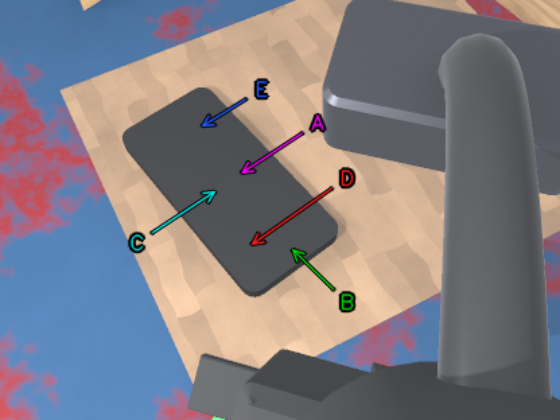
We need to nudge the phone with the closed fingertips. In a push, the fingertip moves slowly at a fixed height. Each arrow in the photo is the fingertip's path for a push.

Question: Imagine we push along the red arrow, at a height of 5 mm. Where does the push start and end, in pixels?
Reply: From [331, 188] to [252, 243]

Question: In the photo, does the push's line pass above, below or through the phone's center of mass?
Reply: Below it

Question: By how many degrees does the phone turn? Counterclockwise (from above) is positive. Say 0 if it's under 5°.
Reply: -32
